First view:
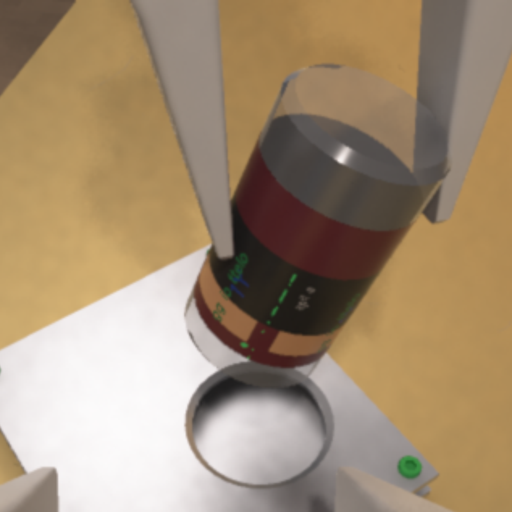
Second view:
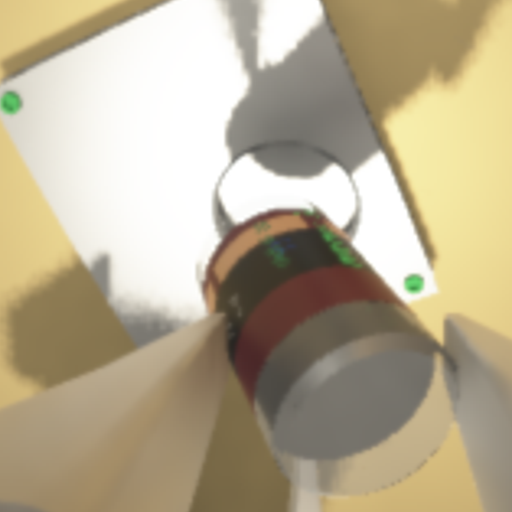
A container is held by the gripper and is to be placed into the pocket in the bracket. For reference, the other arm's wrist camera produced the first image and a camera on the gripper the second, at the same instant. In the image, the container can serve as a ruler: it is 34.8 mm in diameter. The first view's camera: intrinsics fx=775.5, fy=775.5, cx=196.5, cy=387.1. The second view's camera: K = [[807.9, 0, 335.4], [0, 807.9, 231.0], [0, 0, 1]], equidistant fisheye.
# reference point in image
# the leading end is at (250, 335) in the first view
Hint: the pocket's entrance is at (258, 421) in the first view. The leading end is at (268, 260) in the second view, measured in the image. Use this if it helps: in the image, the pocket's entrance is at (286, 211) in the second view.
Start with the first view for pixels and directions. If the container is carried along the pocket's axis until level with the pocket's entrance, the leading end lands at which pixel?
(247, 409)
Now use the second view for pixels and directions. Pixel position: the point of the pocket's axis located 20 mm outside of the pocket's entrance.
(281, 248)
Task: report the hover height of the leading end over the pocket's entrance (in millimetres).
33.8
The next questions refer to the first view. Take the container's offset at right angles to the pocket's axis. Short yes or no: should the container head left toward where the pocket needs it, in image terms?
No
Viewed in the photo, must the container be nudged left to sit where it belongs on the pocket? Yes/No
No
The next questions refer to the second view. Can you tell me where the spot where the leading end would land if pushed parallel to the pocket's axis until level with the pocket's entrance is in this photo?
(277, 196)
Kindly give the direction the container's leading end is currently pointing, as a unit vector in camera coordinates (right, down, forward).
[-0.35, -0.42, 0.84]
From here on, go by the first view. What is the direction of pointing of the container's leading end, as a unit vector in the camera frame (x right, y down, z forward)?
[-0.31, 0.60, 0.74]
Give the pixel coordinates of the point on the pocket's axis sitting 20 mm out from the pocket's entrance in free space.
(261, 380)
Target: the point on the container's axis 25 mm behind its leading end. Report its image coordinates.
(291, 261)
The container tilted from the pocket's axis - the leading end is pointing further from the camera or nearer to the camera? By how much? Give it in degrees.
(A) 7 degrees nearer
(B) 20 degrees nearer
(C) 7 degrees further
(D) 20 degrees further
A
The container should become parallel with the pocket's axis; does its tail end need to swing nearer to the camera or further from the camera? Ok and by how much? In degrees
7 degrees nearer
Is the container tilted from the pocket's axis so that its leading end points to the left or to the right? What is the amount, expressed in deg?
20 degrees left
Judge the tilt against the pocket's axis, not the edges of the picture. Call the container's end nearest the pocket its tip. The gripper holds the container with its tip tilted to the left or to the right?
The tip is tilted to the left.
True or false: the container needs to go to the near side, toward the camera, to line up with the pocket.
True
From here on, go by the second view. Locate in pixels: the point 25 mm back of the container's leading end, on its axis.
(303, 315)
